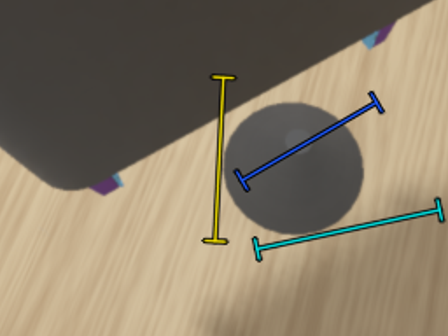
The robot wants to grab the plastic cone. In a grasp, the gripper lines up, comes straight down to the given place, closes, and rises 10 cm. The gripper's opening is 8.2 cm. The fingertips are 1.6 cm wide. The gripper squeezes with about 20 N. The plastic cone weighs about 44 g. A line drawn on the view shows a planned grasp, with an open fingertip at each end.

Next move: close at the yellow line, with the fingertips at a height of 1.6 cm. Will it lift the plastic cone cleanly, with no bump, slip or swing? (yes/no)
no
